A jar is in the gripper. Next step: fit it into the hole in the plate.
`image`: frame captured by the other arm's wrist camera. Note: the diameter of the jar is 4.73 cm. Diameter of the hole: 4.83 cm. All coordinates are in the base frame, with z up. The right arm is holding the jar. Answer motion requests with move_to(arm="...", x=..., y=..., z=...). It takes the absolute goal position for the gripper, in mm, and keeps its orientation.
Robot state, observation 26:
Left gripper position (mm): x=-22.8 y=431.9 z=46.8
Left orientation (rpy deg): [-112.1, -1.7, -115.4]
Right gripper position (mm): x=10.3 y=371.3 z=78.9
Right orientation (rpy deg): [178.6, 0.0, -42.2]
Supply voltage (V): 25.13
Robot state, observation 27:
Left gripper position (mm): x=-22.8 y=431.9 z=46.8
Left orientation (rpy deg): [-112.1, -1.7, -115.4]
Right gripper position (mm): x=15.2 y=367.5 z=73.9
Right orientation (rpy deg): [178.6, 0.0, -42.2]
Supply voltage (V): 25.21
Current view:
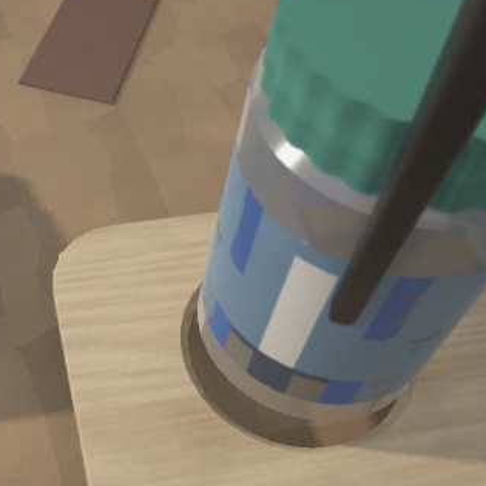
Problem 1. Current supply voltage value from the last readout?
25.21 V
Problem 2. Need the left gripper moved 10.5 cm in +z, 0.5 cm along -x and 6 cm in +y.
move_to(arm="left", x=-27.8, y=491.9, z=151.8)
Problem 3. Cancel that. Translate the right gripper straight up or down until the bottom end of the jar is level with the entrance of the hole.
move_to(arm="right", x=15.2, y=367.5, z=66.0)
